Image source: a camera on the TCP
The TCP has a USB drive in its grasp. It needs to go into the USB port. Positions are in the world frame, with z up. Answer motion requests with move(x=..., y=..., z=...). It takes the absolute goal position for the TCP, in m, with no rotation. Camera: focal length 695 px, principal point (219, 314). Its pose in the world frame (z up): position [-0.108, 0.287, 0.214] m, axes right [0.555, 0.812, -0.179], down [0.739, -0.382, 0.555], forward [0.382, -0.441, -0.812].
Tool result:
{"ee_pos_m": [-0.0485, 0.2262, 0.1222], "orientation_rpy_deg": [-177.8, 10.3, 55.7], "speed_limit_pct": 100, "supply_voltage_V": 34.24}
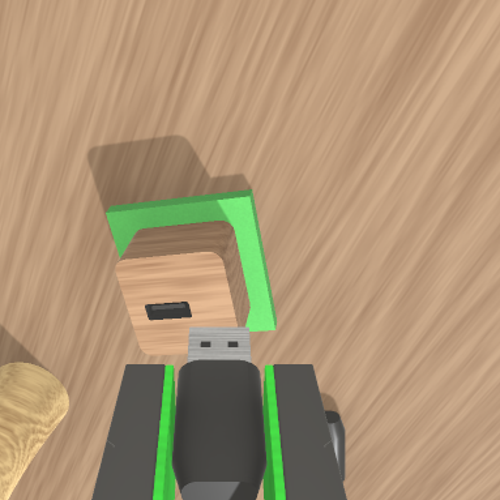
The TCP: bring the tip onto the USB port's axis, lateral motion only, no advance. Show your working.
Now at [-0.0485, 0.2262, 0.1222]
Move by [0.0079, -0.0318, 0.0000]
x: -0.0485 + 0.0079 = -0.0406
y: 0.2262 - 0.0318 = 0.1944
z: 0.1222 + 0.0000 = 0.1222
Final answer: move(x=-0.0406, y=0.1944, z=0.1222)
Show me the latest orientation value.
[-177.8, 10.3, 55.7]
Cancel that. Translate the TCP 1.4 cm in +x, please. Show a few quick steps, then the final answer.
Now at [-0.0485, 0.2262, 0.1222]
Move by [0.0140, 0.0000, 0.0000]
x: -0.0485 + 0.0140 = -0.0345
y: 0.2262 + 0.0000 = 0.2262
z: 0.1222 + 0.0000 = 0.1222
Final answer: move(x=-0.0345, y=0.2262, z=0.1222)
